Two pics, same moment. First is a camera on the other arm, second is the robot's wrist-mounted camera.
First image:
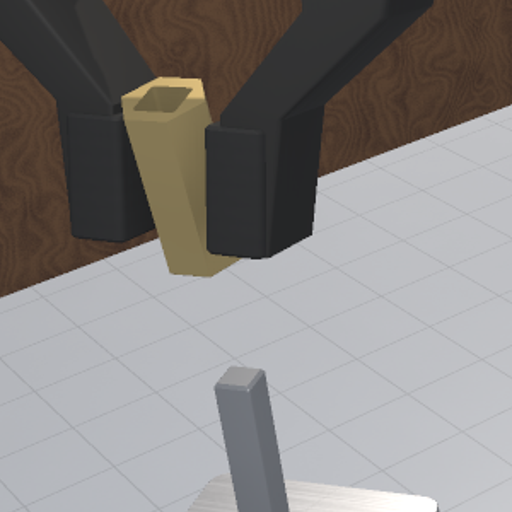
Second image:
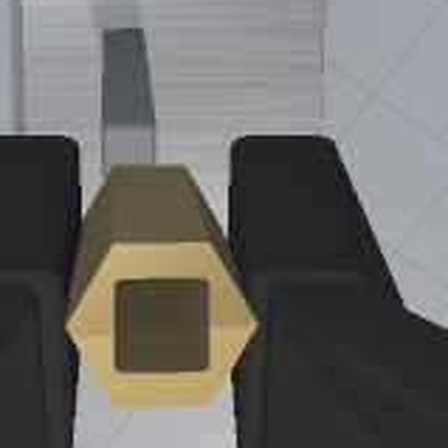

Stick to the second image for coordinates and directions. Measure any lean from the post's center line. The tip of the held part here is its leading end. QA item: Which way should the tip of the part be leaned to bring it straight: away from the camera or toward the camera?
The tip should be leaned 8° toward the camera.
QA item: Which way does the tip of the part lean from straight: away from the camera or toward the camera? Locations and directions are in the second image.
The tip leans 8° away from the camera.
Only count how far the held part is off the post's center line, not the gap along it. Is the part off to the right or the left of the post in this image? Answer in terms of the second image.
The right
